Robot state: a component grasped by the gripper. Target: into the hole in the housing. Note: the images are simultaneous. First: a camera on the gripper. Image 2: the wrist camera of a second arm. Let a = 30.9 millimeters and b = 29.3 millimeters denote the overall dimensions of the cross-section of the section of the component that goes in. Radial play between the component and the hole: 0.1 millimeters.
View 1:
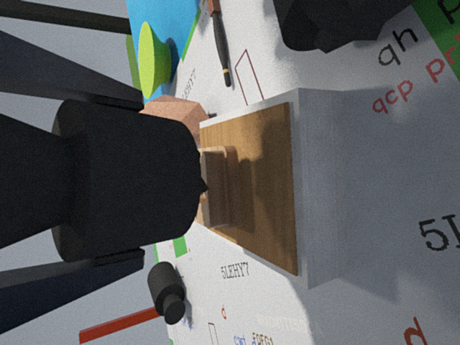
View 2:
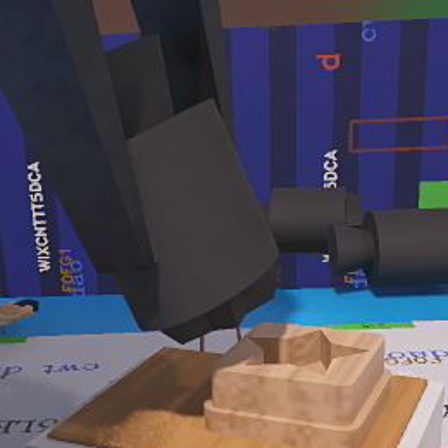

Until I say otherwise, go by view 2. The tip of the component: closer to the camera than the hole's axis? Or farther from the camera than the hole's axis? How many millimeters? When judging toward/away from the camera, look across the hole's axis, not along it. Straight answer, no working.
farther, 0.1 mm
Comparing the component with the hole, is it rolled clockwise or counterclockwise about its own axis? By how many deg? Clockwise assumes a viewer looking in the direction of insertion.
counterclockwise, 2.1 degrees
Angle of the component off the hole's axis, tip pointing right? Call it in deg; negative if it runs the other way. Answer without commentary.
22.3
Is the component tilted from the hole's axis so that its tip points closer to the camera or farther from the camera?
closer
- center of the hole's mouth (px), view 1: (193, 187)
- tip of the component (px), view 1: (188, 178)
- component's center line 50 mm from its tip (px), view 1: (54, 180)
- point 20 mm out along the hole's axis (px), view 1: (153, 192)
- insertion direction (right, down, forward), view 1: [0.88, -0.09, 0.47]
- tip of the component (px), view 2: (224, 318)
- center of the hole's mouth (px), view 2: (301, 350)
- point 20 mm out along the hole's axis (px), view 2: (301, 270)
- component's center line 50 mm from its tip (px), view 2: (133, 121)
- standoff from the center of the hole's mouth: 8.5 mm
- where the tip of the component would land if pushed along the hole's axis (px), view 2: (225, 351)
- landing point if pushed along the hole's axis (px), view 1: (206, 176)
